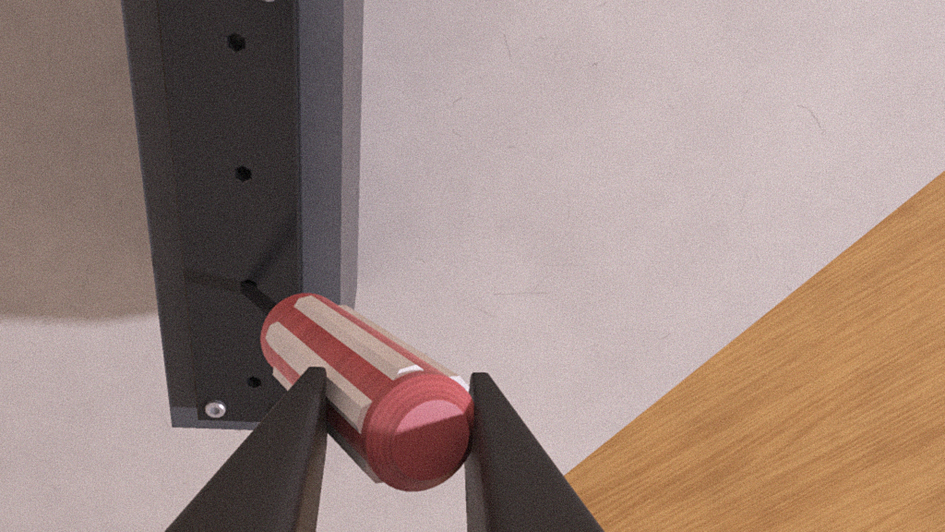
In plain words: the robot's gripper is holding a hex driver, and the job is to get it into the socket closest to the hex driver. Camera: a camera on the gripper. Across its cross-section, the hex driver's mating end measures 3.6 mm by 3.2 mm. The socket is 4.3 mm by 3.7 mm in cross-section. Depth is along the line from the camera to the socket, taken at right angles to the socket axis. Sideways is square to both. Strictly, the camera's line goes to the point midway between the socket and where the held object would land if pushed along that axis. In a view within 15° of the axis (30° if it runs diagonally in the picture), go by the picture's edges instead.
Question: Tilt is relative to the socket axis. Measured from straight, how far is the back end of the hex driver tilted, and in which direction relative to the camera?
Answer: 28°, toward the camera
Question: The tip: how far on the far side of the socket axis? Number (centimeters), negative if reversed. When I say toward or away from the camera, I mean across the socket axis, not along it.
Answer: 0.0
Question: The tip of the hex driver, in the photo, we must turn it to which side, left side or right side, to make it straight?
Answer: right
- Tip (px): (247, 289)
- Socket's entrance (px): (248, 286)
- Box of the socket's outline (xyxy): [241, 280, 255, 293]
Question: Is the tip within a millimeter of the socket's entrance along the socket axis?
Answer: Yes
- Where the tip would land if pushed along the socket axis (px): (248, 287)
